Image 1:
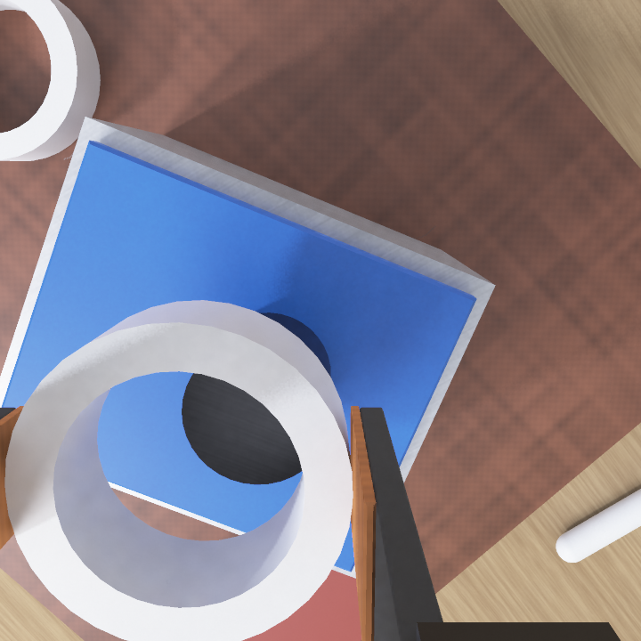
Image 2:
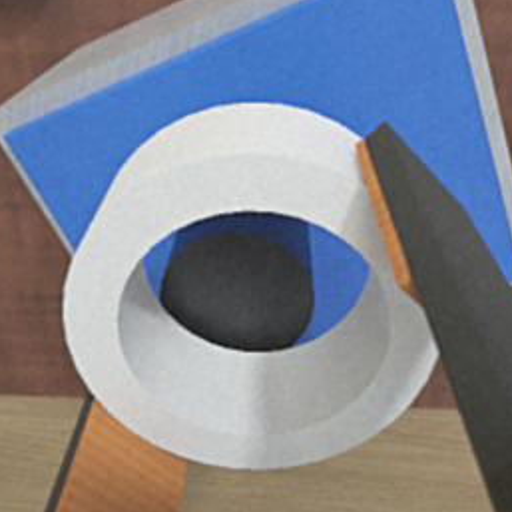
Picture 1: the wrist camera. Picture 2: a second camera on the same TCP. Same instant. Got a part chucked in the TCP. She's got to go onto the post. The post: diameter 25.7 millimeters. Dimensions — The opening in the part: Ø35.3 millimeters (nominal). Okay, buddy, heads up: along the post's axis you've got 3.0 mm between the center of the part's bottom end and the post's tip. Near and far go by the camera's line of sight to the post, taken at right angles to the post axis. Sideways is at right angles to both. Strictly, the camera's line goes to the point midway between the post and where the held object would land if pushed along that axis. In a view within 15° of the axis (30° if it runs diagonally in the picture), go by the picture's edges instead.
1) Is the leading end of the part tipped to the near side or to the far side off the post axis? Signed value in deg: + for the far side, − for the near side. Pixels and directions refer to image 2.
-1.1
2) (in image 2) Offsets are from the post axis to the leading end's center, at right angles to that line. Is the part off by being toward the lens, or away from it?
Toward the lens, 9.5 mm.
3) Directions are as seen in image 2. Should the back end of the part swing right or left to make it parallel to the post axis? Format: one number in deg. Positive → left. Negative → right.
0.8
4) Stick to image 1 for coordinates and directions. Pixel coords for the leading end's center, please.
x=202, y=443
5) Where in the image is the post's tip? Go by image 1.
x=256, y=414
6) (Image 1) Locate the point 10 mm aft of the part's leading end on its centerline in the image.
x=191, y=466
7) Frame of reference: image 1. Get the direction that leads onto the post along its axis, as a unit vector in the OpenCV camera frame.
[0.01, -0.20, 0.98]
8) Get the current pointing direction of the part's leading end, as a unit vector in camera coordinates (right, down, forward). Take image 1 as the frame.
[0.00, -0.18, 0.98]
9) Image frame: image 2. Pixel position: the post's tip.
x=237, y=302
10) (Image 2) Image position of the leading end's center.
x=257, y=261
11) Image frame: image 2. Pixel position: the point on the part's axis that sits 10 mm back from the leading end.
x=255, y=295
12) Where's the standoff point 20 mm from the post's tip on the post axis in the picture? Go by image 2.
x=228, y=376
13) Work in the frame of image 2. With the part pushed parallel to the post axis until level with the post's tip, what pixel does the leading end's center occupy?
x=257, y=252
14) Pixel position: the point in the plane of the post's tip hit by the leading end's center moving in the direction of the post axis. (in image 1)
x=205, y=437
